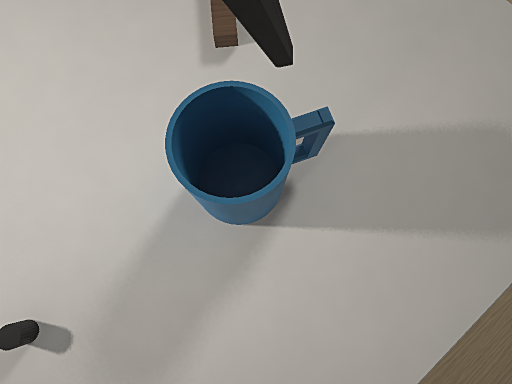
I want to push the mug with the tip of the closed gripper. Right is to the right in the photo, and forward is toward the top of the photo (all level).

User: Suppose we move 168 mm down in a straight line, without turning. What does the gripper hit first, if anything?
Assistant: The mug
